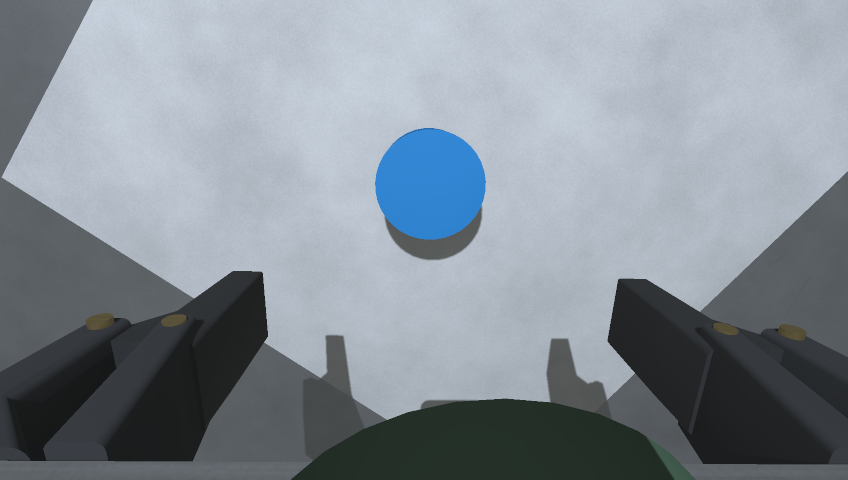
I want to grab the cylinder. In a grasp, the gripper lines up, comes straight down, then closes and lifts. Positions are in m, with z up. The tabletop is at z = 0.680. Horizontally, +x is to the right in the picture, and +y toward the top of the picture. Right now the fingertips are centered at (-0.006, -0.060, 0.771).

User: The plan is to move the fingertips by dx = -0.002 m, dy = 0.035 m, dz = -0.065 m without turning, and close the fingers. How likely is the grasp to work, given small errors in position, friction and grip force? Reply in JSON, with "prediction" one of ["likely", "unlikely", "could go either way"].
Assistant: {"prediction": "could go either way"}
